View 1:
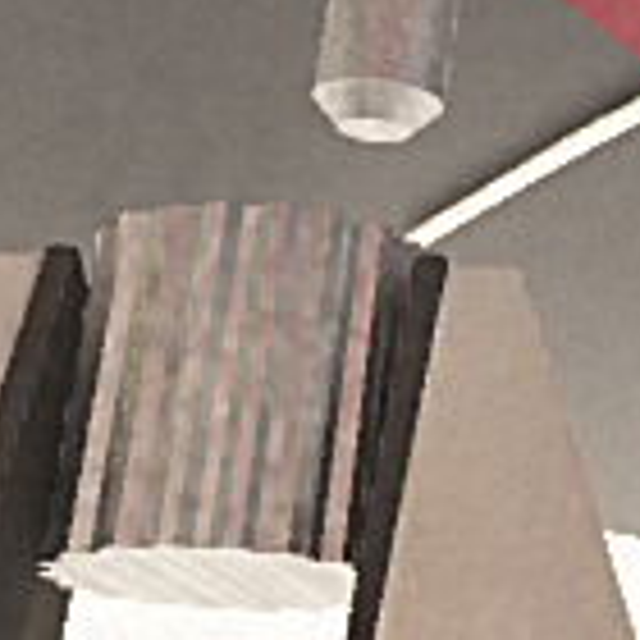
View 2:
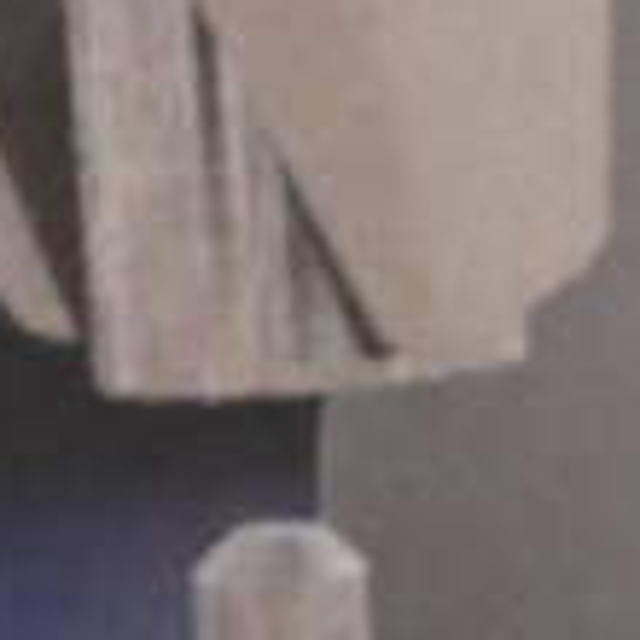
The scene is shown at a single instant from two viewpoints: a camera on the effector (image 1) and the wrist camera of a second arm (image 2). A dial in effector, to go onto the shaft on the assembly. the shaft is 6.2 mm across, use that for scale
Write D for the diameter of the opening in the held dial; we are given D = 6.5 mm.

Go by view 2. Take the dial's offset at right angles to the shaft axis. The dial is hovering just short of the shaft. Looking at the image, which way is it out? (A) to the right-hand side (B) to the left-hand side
A

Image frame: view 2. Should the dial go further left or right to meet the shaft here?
left

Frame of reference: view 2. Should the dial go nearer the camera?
No

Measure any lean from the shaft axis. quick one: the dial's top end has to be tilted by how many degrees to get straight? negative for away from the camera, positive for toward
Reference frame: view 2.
+2°

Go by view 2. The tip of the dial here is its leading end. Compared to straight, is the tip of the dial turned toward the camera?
Yes
